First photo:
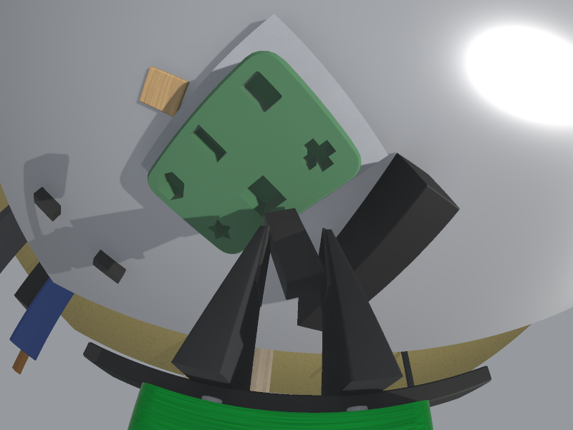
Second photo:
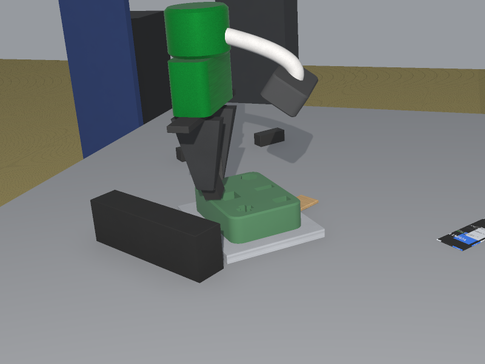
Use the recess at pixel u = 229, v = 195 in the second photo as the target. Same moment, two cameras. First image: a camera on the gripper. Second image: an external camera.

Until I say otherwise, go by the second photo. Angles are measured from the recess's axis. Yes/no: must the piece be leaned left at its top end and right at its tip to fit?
no
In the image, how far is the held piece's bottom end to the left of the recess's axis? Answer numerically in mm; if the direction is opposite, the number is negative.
14
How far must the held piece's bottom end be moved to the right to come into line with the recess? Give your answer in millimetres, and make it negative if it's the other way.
14
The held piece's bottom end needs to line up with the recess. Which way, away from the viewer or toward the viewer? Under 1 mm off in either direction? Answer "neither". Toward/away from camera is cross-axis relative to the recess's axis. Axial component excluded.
away
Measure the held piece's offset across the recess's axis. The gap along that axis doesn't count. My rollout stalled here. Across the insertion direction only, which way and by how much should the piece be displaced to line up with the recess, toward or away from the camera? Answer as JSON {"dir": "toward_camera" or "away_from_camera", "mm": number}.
{"dir": "away_from_camera", "mm": 4}
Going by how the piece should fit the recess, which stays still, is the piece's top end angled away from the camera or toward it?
The top end is angled 17 degrees toward the camera.
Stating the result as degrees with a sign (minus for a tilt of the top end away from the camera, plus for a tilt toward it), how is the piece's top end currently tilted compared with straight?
+17°
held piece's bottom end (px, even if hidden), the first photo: (279, 221)
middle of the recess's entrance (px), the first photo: (262, 197)
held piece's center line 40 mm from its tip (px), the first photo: (304, 285)
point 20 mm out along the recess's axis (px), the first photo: (255, 219)
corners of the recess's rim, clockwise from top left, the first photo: (238, 195), (263, 175), (286, 199), (262, 217)
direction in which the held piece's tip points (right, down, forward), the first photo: [-0.29, -0.65, 0.71]
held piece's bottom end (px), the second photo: (215, 194)
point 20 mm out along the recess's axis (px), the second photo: (228, 176)
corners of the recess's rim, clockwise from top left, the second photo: (217, 194), (233, 191), (241, 196), (224, 200)
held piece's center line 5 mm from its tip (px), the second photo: (213, 190)
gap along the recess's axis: 5 mm
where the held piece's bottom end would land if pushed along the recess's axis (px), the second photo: (215, 198)
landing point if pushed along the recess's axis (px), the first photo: (279, 216)
